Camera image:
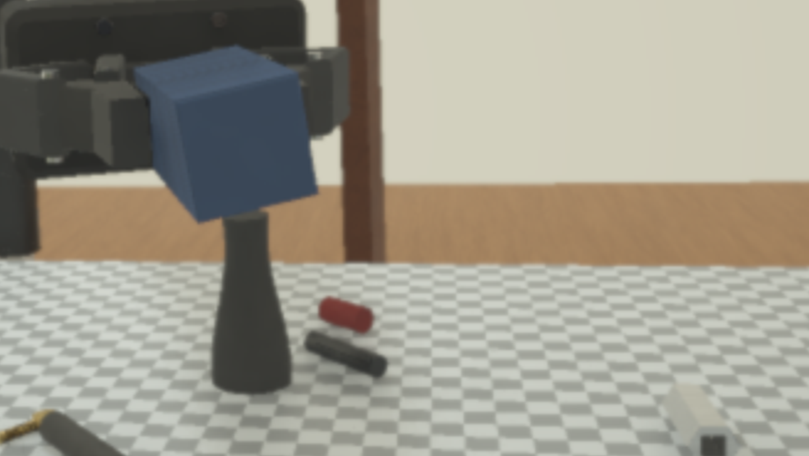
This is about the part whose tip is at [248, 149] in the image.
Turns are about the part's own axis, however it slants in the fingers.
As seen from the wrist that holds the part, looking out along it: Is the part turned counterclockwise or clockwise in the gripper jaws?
clockwise
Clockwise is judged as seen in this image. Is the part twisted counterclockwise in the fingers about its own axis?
yes
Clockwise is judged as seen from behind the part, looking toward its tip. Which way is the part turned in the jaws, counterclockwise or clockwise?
clockwise
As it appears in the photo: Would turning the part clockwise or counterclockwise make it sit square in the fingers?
clockwise
